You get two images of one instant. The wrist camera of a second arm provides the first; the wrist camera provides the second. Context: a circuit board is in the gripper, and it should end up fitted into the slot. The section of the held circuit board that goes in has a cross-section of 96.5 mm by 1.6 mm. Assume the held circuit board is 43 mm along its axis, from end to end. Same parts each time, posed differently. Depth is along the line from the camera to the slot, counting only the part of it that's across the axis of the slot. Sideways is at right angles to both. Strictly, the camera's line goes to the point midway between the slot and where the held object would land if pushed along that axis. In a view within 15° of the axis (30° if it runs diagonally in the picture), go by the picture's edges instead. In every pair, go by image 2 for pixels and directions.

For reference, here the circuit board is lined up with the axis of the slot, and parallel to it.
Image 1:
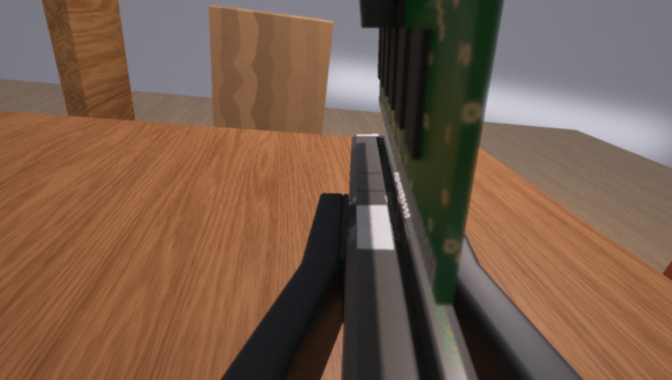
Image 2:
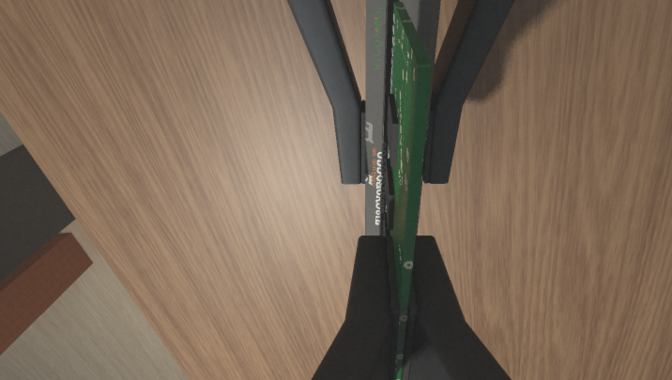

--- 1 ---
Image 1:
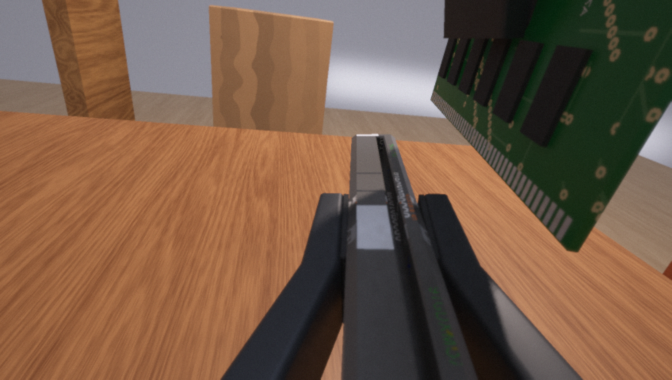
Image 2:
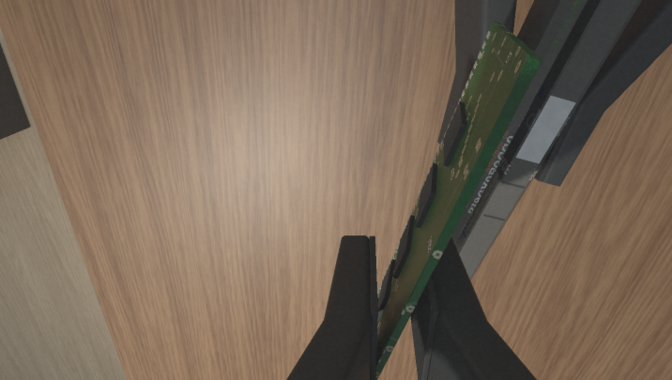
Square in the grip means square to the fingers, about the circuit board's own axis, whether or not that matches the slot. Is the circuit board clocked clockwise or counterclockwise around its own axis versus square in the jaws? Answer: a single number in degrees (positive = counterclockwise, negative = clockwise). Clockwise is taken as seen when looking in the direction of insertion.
-17
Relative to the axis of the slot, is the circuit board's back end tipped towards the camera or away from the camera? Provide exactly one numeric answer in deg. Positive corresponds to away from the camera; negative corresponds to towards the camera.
-8
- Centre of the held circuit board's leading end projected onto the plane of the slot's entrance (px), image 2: (409, 198)
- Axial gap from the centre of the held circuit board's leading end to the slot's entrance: 9.2 mm
